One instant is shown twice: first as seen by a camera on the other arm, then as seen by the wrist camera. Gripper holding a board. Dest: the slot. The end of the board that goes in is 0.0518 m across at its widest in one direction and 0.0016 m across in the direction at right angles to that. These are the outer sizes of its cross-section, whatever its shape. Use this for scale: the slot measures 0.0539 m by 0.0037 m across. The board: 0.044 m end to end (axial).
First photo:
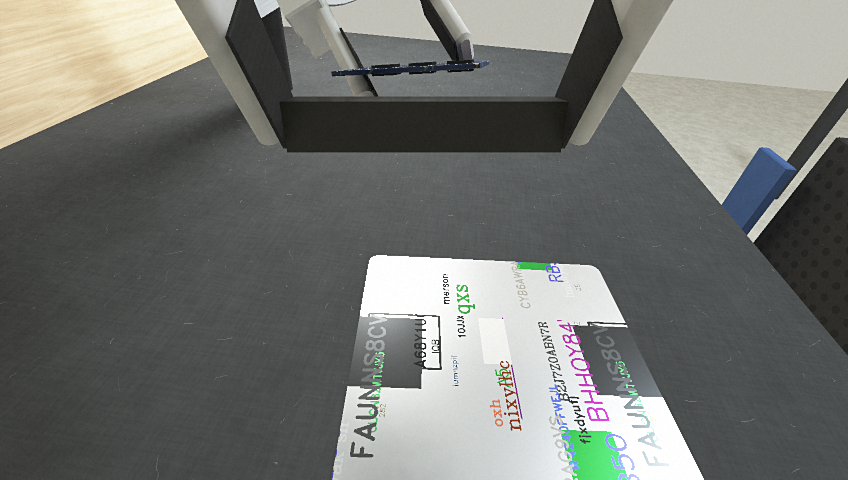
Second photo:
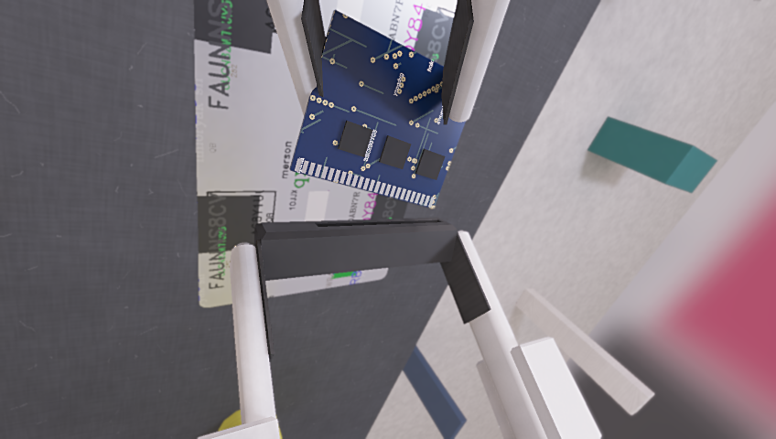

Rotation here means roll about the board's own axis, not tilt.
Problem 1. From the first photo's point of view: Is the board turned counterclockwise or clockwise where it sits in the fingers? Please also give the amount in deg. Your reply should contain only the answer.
Clockwise, 25.8°
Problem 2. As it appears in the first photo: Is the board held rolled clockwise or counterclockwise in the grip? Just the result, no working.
Clockwise
